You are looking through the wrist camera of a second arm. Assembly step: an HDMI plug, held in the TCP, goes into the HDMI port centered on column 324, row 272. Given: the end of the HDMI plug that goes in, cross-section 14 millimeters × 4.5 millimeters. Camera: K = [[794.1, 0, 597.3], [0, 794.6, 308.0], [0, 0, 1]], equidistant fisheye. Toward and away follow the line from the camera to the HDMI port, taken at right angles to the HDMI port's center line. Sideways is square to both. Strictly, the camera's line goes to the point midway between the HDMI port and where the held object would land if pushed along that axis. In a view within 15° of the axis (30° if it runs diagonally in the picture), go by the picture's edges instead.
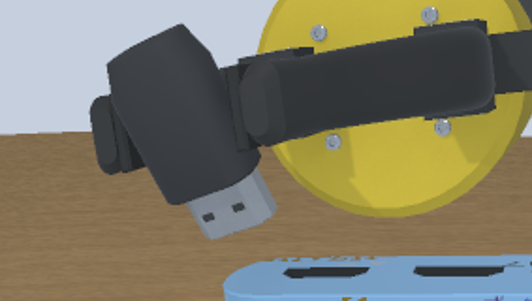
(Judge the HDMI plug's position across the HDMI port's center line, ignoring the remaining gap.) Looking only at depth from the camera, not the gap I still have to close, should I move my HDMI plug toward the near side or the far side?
Toward the near side.
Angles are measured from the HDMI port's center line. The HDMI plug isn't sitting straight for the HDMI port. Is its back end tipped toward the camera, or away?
Toward
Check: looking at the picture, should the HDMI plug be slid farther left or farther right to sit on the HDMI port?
Farther right
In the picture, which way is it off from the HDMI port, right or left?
left
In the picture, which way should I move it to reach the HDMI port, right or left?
right
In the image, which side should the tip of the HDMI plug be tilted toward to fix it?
Left
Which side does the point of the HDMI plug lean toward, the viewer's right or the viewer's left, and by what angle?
The viewer's right, 20°
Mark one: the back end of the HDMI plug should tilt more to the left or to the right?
right
